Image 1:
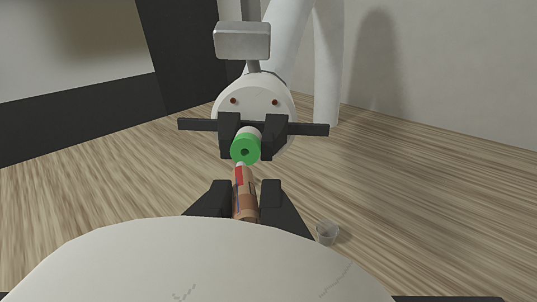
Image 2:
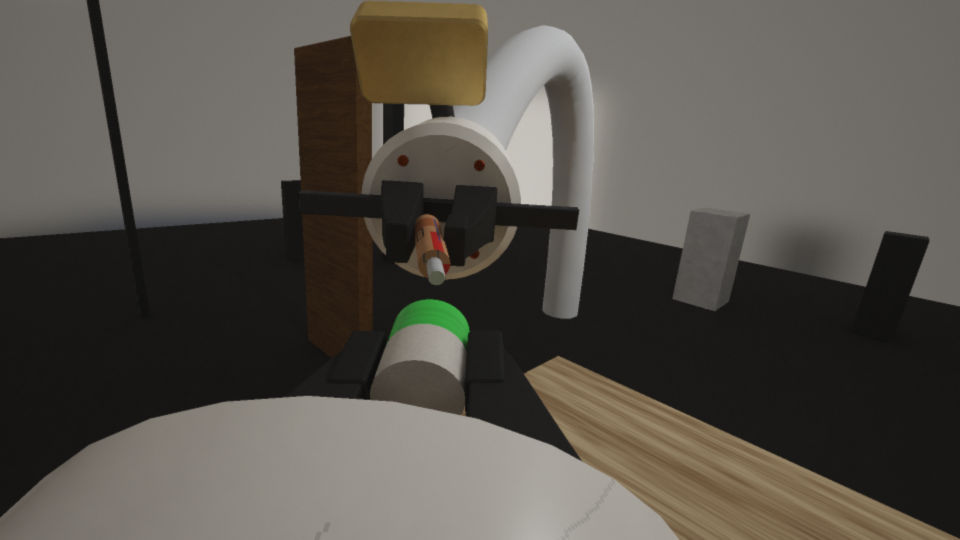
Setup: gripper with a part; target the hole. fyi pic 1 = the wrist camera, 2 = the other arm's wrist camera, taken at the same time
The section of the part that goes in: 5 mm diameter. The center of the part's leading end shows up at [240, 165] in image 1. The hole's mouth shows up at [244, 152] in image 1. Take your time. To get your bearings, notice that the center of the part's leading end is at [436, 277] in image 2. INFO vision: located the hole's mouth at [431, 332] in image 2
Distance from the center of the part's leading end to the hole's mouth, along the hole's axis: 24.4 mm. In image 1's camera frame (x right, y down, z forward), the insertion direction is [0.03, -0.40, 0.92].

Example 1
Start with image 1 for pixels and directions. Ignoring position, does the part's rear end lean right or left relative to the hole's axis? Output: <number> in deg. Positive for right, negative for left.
10
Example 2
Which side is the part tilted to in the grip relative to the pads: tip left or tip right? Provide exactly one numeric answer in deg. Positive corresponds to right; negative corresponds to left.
-11
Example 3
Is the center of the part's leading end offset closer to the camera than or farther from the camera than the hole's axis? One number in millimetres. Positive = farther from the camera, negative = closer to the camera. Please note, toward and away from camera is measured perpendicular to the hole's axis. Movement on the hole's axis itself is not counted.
-4
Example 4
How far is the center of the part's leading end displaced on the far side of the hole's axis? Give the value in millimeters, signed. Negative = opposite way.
-4
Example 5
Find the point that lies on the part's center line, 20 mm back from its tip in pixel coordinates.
[243, 185]
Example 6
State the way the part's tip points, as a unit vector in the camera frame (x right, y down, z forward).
[-0.15, -0.40, 0.90]
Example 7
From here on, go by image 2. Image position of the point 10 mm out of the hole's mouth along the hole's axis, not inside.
[435, 312]
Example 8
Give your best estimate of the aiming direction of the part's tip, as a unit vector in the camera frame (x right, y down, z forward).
[0.17, 0.41, -0.90]
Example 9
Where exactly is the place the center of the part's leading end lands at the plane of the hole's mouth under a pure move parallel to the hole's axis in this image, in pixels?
[426, 320]
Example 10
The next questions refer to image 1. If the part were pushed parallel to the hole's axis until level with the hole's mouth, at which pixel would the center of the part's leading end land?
[246, 147]
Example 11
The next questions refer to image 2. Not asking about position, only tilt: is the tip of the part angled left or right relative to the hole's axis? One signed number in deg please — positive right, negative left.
10
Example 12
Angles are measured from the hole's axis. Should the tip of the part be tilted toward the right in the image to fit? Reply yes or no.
no
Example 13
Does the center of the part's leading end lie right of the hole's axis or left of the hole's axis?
Left
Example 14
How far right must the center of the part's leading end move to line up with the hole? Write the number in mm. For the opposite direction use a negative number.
2
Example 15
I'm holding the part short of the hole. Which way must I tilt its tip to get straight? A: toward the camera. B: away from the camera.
B
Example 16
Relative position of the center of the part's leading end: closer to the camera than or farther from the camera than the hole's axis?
Closer
